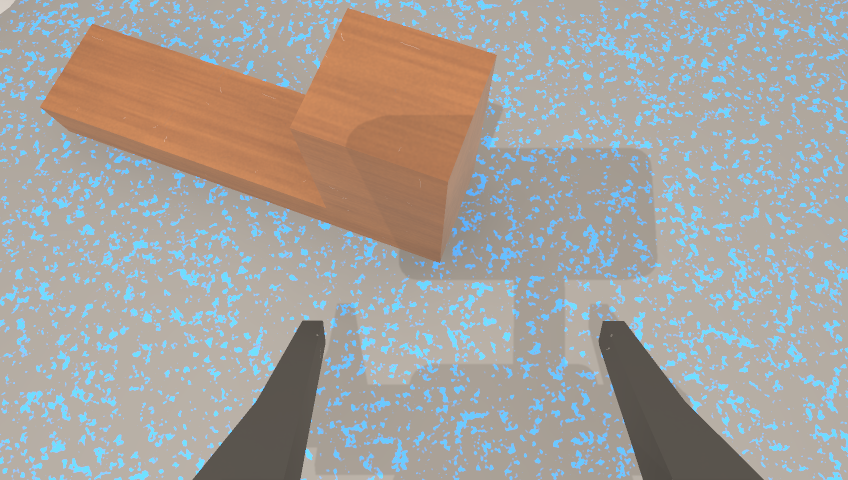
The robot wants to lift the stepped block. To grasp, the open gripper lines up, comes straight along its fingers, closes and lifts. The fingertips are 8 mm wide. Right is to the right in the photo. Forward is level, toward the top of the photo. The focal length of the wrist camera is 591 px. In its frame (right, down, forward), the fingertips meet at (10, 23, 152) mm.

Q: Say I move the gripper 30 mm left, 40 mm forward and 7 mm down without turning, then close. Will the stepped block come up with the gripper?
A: Yes
